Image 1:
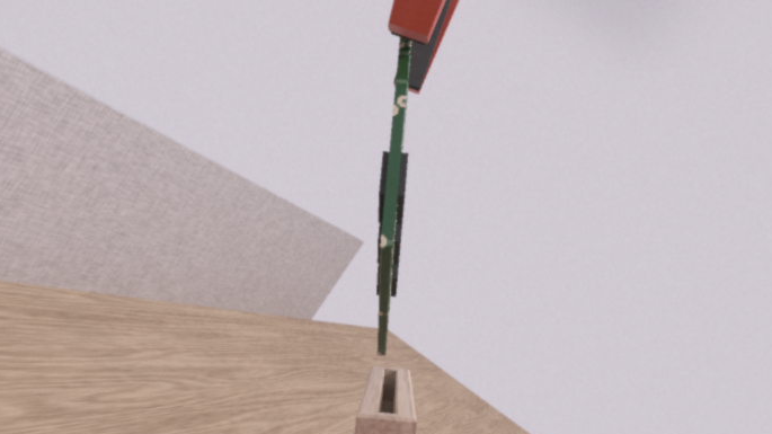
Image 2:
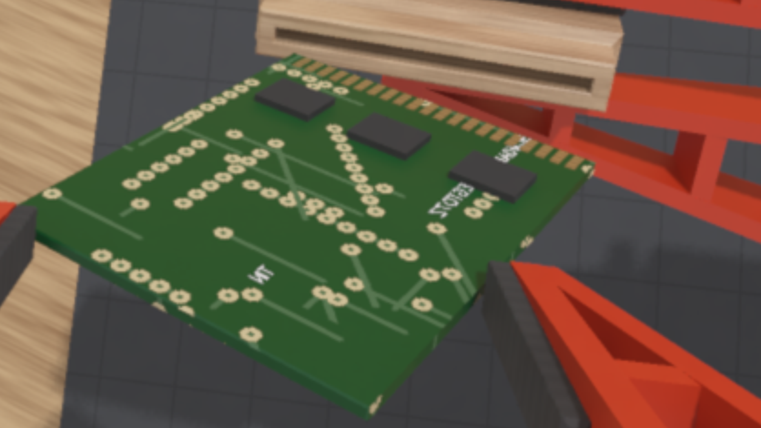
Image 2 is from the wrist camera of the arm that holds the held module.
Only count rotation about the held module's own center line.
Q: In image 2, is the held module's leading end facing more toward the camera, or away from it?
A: away
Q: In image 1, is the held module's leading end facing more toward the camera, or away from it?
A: toward
